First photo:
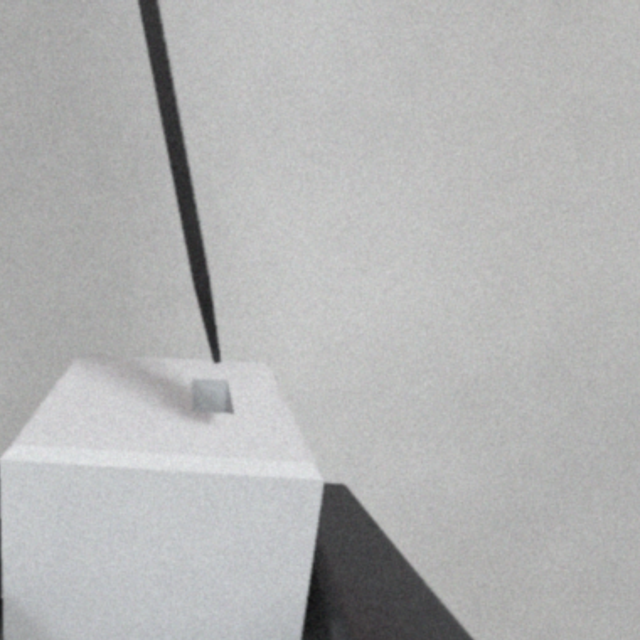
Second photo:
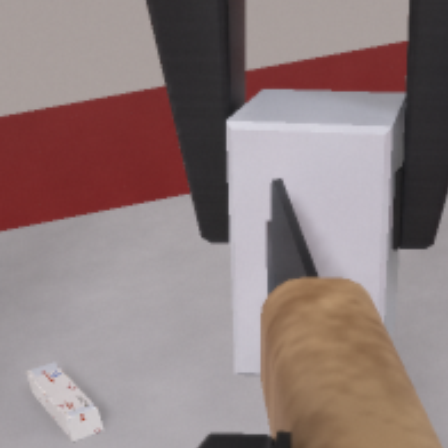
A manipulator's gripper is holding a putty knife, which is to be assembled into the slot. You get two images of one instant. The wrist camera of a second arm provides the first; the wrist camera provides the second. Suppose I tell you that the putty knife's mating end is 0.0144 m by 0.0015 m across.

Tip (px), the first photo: (217, 356)
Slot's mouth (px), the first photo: (211, 394)
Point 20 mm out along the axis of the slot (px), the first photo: (226, 221)
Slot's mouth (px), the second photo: (279, 267)
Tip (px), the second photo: (273, 208)
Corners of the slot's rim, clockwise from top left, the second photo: (265, 220), (291, 221), (291, 312), (267, 310)
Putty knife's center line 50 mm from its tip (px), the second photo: (306, 312)
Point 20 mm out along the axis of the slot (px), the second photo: (258, 302)
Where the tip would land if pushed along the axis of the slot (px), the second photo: (280, 198)
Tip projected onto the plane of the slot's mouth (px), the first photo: (211, 422)
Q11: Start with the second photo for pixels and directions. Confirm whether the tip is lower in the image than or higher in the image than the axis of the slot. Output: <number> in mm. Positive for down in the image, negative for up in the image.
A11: -13.0
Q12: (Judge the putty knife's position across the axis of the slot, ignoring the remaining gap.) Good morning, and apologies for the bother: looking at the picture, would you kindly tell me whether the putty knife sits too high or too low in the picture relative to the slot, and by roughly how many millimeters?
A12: Too high, by 13.0 mm
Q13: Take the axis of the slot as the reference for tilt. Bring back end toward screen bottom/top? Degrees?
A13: Toward screen top, 2°
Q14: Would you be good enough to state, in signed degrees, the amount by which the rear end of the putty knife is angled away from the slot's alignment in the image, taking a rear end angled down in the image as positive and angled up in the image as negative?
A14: +2°
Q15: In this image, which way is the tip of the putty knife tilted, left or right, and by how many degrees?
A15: Left, 16 degrees
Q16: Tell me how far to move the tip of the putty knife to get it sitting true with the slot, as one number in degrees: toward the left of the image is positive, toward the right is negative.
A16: -16°
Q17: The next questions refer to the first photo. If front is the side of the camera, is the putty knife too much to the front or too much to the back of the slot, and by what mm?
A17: Too much to the front, 13.0 mm.
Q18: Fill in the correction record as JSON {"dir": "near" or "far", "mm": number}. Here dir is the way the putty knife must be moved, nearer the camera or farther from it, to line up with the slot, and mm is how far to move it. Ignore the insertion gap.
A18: {"dir": "far", "mm": 13.0}
